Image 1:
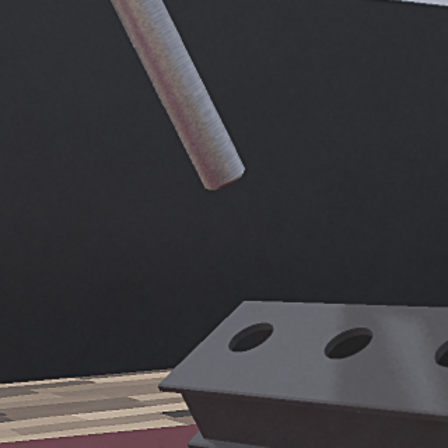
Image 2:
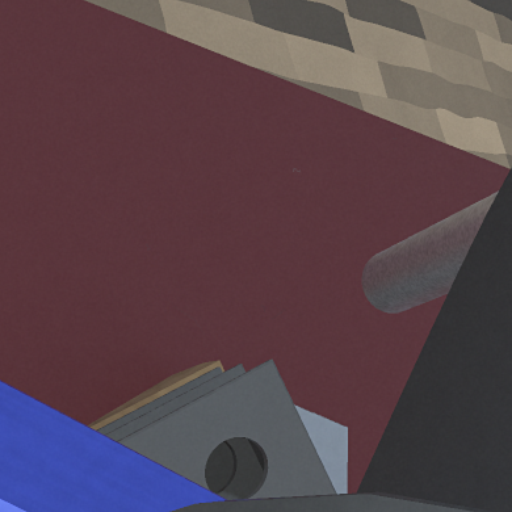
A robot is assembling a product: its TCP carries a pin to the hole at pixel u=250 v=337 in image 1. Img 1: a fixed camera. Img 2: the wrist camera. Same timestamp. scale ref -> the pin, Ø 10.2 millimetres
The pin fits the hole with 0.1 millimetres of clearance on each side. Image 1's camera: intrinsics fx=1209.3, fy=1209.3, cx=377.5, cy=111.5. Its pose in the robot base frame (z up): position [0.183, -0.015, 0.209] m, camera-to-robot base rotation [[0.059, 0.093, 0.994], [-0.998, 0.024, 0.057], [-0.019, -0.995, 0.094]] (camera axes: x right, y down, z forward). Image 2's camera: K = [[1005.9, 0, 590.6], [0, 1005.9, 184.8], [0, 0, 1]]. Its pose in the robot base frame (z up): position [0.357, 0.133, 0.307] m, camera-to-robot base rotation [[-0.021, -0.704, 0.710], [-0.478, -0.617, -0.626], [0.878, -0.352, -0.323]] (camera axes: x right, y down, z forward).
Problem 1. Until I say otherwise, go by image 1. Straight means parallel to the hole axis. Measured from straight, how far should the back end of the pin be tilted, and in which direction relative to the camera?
5°, toward the camera

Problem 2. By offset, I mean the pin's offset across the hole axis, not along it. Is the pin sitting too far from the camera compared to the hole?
Yes

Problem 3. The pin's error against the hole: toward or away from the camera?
Away

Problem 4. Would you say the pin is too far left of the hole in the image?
No

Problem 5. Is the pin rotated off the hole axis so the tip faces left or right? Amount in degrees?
Right, 2 degrees

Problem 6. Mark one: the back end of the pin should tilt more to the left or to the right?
right

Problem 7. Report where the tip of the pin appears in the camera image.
(226, 180)

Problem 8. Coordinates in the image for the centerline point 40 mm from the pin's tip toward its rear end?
(149, 26)

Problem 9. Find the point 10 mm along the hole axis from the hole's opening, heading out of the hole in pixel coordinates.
(232, 298)

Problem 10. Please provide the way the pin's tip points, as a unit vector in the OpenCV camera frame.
[0.40, 0.88, 0.26]

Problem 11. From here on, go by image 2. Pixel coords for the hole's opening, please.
(237, 469)

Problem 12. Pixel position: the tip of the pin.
(389, 282)

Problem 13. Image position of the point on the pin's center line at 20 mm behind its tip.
(448, 256)

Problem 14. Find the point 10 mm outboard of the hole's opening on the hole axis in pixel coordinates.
(258, 471)

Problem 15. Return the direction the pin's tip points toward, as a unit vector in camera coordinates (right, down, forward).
[-0.59, 0.27, 0.76]

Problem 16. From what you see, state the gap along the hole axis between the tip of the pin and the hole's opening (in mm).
24 mm

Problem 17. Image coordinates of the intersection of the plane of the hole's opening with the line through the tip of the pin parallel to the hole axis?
(330, 297)

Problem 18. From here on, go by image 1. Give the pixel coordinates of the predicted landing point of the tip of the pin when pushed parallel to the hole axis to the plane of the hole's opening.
(264, 265)

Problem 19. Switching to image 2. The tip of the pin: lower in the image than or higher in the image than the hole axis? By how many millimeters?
Higher, 28 mm

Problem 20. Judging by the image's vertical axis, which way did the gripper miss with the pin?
Up

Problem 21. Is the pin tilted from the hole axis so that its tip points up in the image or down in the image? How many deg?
Down, 5 degrees
